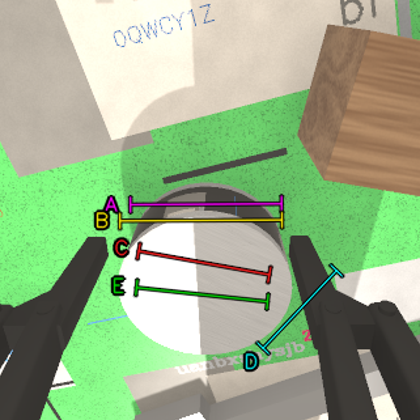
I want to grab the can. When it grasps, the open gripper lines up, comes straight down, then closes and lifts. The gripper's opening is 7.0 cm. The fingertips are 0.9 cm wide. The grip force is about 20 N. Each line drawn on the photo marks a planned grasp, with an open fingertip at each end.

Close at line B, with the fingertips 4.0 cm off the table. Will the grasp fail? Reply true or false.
true
